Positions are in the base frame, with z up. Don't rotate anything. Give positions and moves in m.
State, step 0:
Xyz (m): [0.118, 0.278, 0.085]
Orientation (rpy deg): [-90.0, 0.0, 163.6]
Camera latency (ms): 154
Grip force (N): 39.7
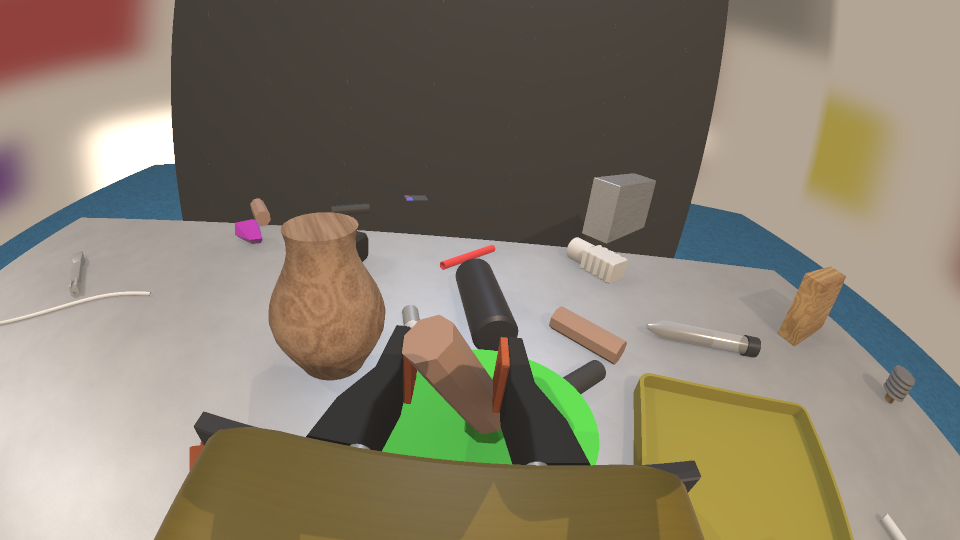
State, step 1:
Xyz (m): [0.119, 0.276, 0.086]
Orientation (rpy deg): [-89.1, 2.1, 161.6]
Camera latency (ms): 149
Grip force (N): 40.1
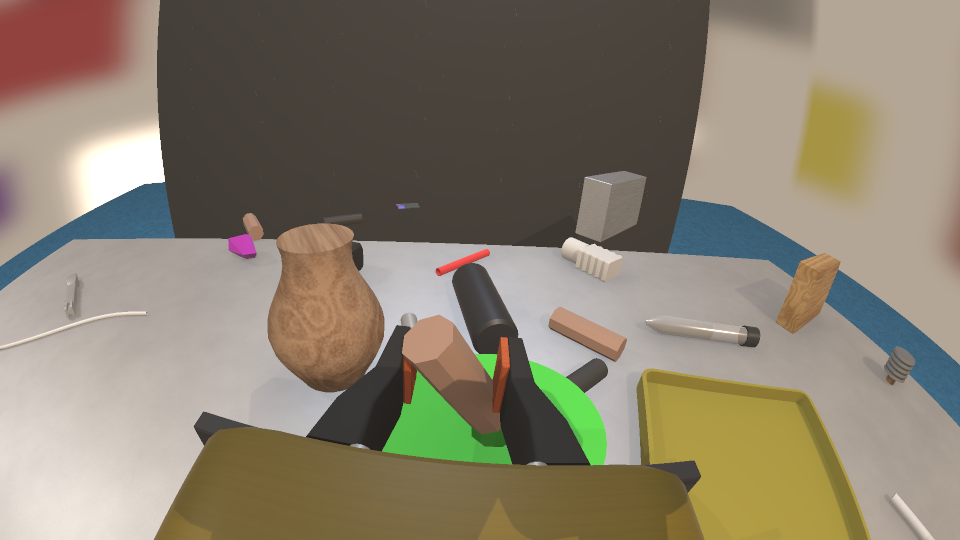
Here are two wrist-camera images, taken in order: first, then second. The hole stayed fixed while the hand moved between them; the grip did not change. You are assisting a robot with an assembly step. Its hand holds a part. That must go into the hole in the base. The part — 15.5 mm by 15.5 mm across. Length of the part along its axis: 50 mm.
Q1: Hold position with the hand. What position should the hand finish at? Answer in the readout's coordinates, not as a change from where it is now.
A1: [0.119, 0.276, 0.086]
